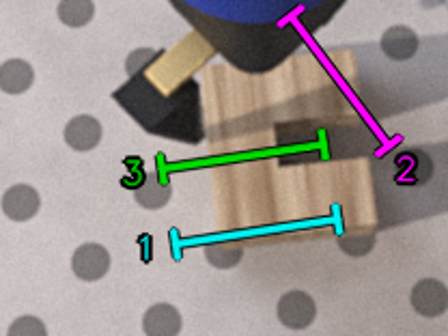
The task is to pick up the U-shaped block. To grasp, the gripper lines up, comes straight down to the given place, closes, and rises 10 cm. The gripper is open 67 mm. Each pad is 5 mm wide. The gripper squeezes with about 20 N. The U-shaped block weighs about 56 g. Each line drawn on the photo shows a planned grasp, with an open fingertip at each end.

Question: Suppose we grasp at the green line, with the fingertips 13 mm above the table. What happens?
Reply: It's held firmly, and lifts cleanly.
